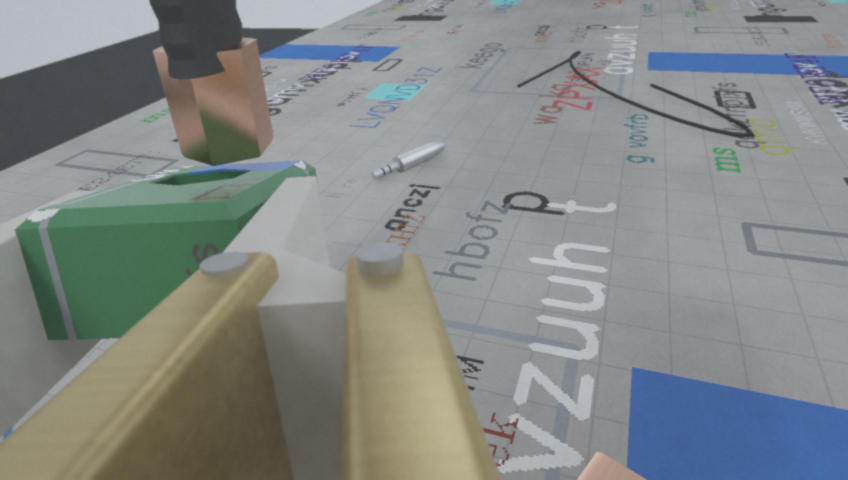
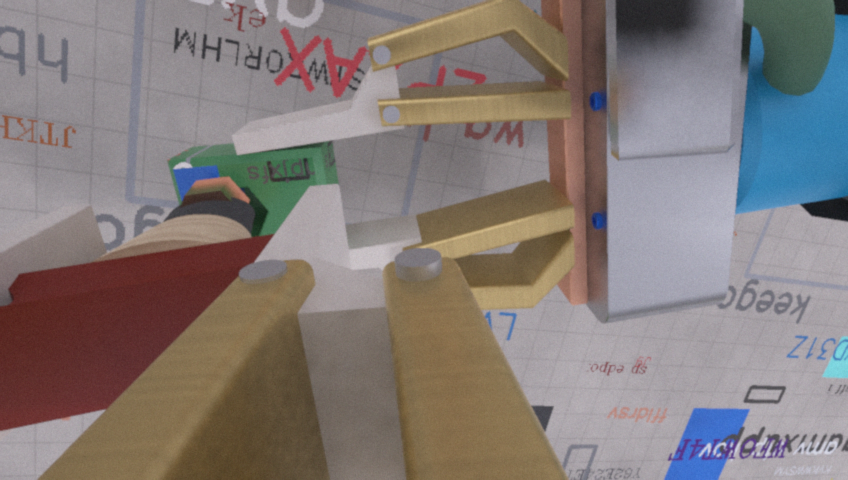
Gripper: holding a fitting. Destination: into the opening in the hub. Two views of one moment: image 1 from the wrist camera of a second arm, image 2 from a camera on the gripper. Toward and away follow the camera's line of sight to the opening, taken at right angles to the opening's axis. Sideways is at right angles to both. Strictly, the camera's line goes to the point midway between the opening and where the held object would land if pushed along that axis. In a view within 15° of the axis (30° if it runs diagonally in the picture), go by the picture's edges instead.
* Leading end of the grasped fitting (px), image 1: [230, 149]
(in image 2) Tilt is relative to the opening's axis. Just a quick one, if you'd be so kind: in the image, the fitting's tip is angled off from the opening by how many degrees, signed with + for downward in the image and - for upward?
+4°
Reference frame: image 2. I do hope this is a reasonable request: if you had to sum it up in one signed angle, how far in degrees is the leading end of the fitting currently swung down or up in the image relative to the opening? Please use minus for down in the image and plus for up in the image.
-4°
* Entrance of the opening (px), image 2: [238, 214]
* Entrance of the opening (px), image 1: [201, 176]
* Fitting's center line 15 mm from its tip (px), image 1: [211, 65]
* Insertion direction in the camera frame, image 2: [0.01, -0.38, 0.92]
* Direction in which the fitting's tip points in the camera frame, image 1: [0.02, 0.85, 0.52]
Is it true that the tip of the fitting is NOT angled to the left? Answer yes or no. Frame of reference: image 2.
no
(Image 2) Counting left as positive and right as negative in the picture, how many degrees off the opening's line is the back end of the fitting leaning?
-14°
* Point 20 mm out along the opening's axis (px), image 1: [180, 60]
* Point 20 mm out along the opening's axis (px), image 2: [210, 241]
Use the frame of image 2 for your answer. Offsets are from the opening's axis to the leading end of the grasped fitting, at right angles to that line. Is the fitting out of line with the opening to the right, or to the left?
left
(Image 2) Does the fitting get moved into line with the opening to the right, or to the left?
right
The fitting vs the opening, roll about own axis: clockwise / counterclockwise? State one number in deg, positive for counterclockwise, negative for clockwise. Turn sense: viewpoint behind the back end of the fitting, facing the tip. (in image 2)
0
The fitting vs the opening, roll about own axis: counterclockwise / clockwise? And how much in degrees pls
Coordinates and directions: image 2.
0 degrees
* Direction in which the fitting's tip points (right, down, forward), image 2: [-0.24, -0.30, 0.92]
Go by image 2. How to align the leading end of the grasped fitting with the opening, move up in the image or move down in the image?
Down
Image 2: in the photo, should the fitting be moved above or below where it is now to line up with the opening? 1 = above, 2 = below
2
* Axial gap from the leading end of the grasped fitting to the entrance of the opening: 4.3 mm
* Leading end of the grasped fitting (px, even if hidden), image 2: [218, 203]
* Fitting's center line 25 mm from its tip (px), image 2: [205, 229]
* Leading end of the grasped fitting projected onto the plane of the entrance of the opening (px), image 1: [233, 172]
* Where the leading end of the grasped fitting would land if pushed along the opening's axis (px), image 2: [224, 198]
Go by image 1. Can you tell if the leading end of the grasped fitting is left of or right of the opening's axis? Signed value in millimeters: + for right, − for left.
5.6
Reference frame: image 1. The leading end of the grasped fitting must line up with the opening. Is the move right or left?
Left
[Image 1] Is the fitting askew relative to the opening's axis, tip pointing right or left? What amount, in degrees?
4 degrees right
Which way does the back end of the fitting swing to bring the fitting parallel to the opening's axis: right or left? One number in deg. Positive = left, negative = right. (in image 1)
-4
